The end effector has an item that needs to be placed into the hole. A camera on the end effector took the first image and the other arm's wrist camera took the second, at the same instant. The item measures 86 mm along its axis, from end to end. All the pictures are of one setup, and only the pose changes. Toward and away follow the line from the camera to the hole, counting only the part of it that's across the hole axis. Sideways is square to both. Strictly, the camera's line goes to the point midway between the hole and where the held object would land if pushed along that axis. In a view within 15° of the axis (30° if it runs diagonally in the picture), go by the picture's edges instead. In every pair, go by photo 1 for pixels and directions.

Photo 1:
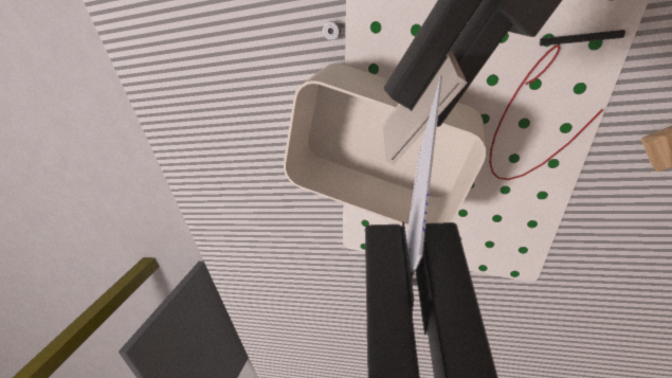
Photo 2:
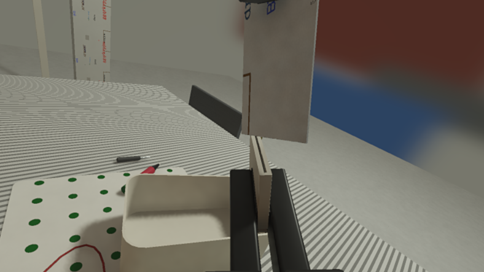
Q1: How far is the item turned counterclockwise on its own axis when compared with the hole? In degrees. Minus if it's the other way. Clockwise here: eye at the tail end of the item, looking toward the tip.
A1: 29

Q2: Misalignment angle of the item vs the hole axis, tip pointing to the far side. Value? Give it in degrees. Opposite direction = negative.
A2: -10

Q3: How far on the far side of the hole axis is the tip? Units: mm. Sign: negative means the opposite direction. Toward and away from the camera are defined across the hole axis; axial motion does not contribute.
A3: -7.5

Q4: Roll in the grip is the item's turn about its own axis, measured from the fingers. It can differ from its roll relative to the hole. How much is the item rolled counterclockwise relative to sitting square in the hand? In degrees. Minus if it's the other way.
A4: -5
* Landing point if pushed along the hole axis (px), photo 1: (426,110)

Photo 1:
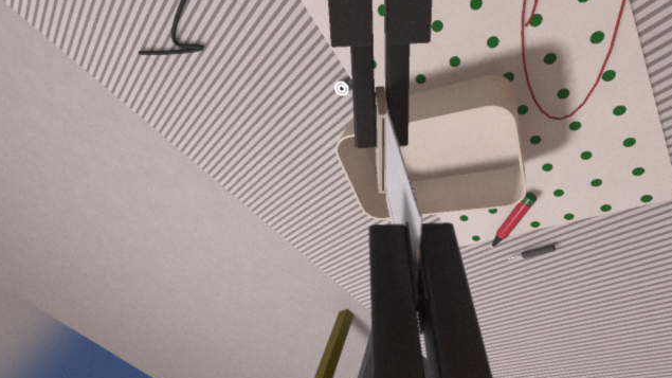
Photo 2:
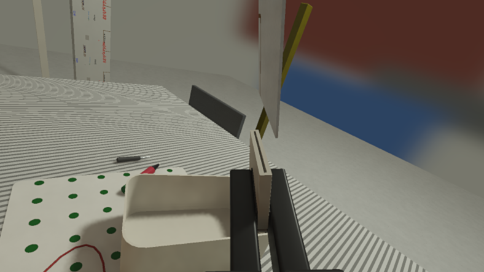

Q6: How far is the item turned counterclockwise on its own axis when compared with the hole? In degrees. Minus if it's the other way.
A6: 0

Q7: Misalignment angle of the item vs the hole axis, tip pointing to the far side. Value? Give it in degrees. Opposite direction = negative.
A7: 5

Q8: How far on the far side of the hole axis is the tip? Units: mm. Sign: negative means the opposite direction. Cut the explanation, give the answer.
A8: -18.6

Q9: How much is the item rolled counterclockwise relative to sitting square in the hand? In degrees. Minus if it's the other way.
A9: 0
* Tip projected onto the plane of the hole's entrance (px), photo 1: (383,131)

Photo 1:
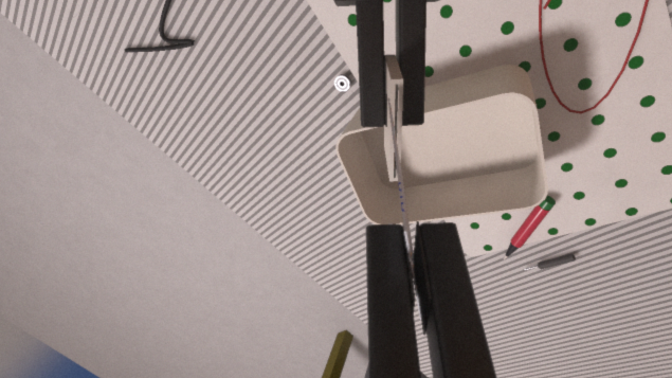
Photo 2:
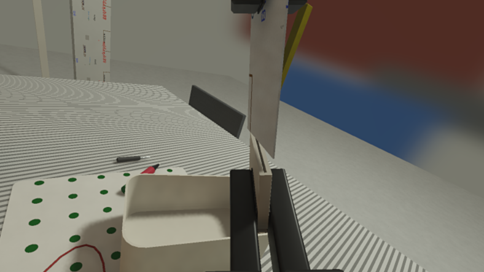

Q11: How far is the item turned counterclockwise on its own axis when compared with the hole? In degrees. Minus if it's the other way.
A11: 9

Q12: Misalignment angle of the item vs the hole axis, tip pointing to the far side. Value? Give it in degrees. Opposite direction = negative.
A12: -4

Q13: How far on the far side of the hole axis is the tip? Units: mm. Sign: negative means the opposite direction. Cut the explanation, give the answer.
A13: 3.7

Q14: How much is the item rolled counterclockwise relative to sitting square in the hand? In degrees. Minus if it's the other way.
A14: 9
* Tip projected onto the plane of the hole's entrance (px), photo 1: (395,141)

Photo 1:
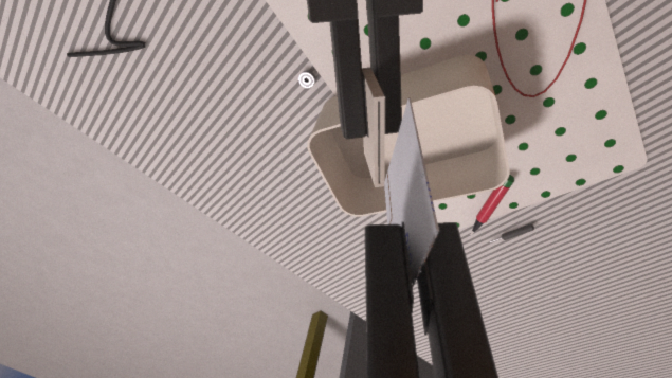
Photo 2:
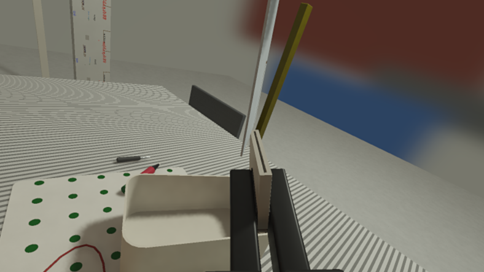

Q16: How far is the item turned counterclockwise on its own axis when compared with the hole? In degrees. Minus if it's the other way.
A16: -12

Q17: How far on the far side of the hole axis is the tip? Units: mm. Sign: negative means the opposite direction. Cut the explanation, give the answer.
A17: -5.2

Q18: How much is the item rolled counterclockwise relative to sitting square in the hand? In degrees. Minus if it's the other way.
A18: -12
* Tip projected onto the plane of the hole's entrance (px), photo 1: (391,132)

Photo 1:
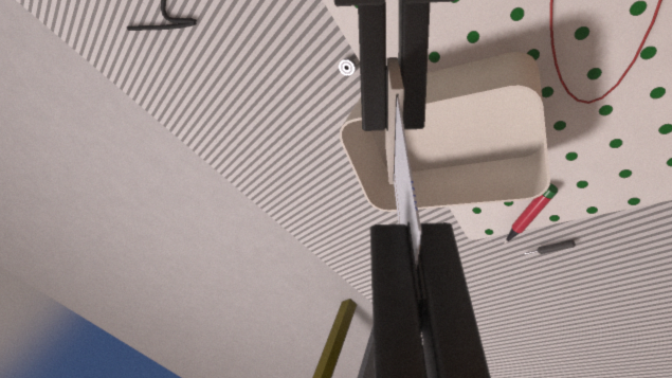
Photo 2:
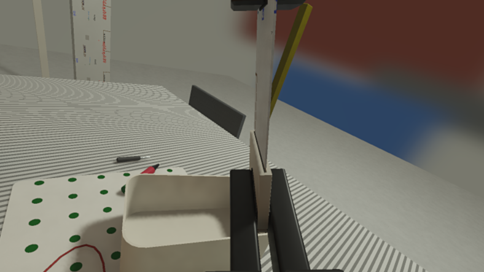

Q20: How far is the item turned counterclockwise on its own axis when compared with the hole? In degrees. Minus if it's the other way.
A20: 0

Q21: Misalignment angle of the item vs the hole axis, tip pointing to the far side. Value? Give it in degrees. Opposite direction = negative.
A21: 0

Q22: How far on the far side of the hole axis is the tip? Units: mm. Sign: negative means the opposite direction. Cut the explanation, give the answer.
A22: 0.0

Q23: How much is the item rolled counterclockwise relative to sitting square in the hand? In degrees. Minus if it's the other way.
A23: 0
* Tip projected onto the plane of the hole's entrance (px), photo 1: (395,141)

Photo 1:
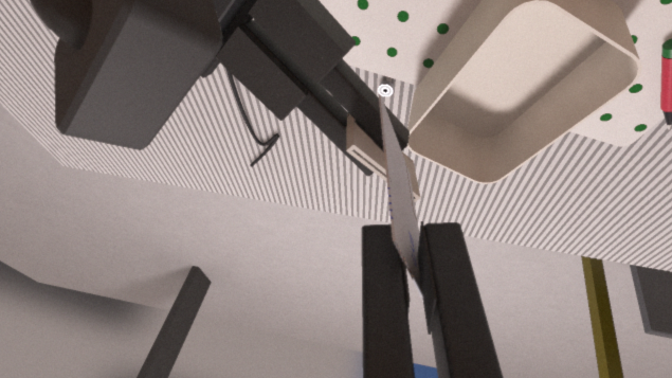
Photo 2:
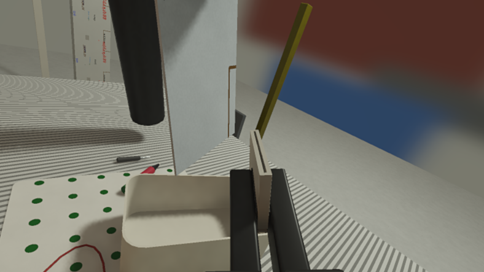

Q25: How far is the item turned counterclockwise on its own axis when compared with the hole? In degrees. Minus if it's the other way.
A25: -25

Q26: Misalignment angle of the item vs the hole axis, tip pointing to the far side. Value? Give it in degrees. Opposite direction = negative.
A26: -3

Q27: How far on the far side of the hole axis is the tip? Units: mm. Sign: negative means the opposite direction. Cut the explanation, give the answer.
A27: -33.3

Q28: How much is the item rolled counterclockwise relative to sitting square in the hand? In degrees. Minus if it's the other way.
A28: 18
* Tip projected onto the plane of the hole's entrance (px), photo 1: (393,126)
